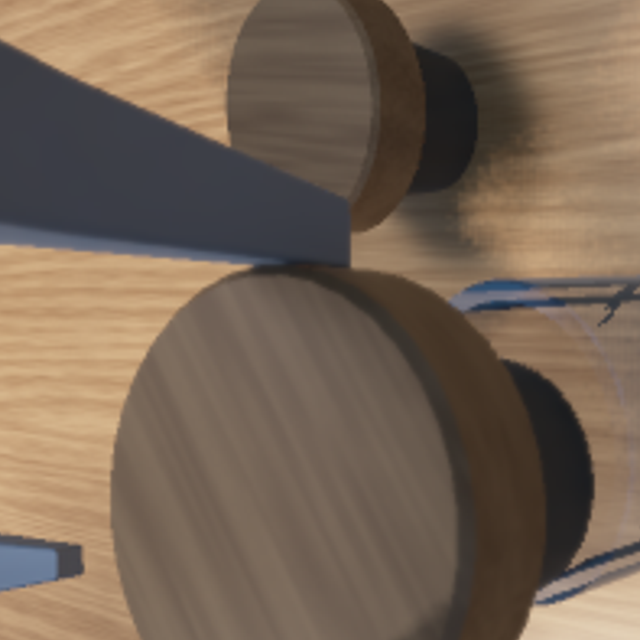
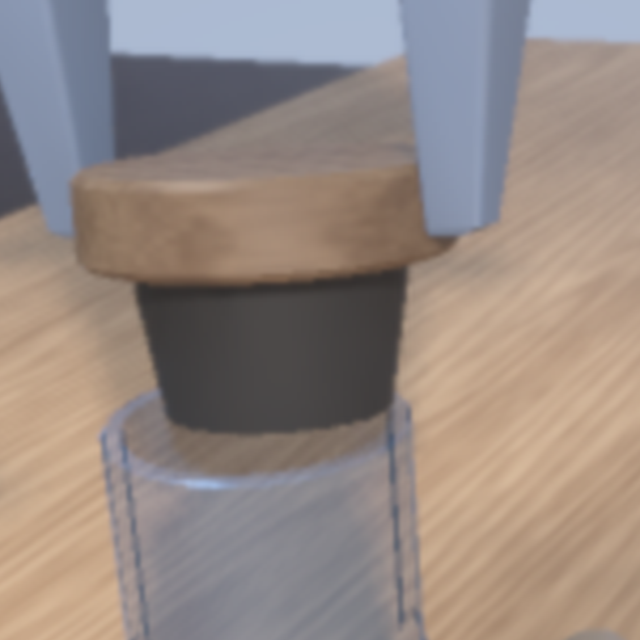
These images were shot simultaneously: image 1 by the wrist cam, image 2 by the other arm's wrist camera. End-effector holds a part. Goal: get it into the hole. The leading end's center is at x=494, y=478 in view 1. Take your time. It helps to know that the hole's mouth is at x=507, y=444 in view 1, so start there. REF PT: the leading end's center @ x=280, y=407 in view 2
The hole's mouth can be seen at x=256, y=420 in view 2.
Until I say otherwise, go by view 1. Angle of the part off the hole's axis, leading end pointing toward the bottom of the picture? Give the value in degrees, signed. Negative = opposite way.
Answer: 2

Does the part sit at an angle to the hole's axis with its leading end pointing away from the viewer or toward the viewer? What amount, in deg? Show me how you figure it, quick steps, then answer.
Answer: If it were straight, the part would be seen about 49° from end-on
It's seen about 41° from end-on
Its back end leans 49 - 41 = 8° toward the viewer, so its leading end points away from the viewer
So: 8 deg away

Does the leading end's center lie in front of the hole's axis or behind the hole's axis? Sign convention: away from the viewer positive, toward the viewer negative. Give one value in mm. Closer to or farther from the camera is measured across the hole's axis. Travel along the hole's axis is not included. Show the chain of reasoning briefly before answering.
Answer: View 1: leading end at x=494, y=478, hole at x=507, y=444
View 2: leading end at x=280, y=407, hole at x=256, y=420
Let g be the gap along the axis, d the offset away from view 1's camera, and s the offset downward in view 1
s ≈ 3.4 mm
In view 1 it looks 2.1 mm out along the axis: 0.75 g + 0.66 d - 0.01 s = 2.1
In view 2 it looks 1.3 mm out along the axis: 0.93 g - 0.35 d - 0.14 s = 1.3
Solving: g = 2.2 mm, d = 0.7 mm
So: 0.7
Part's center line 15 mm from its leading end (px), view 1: x=392, y=496
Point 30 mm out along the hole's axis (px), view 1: x=253, y=494
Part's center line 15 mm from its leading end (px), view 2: x=271, y=283
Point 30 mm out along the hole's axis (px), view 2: x=234, y=178
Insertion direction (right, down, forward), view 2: [0.05, 0.92, 0.38]
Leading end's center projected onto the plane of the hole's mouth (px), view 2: x=281, y=424
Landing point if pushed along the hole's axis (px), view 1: x=508, y=475

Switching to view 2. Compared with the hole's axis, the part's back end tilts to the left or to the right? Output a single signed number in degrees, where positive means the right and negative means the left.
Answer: 1
